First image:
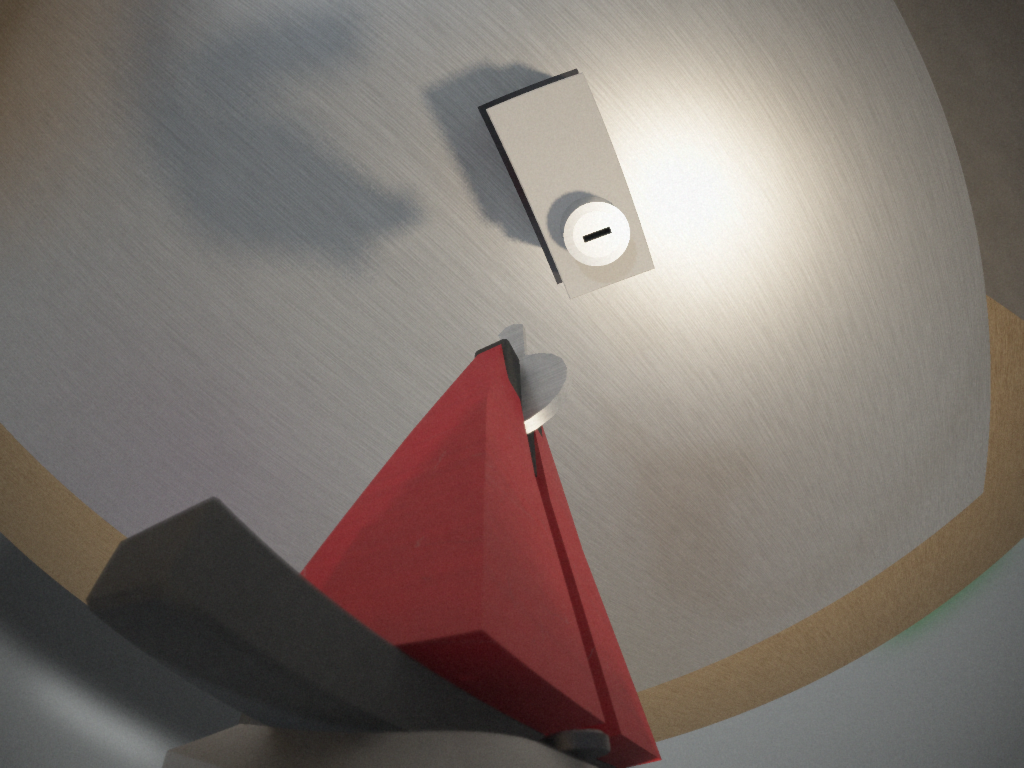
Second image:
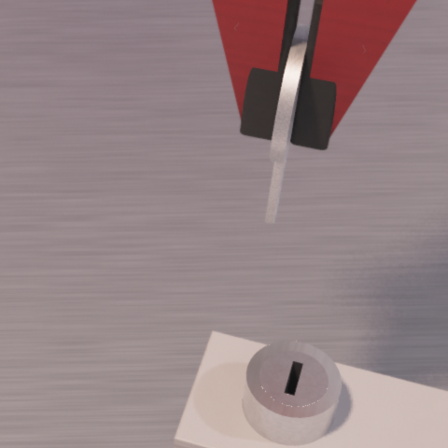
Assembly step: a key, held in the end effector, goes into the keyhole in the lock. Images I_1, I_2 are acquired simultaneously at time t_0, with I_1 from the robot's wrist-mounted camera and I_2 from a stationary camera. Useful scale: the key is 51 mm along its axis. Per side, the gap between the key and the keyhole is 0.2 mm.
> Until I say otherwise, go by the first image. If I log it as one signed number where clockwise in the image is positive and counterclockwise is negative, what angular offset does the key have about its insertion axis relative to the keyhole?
-3°
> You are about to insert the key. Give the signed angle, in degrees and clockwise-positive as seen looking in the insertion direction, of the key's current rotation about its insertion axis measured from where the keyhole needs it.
-3°
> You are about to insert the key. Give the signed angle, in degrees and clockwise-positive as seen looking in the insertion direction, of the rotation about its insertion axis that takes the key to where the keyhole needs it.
+3°
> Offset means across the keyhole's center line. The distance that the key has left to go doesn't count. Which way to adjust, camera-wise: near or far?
Near.
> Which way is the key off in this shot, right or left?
It's off to the left.
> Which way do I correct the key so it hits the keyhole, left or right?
right
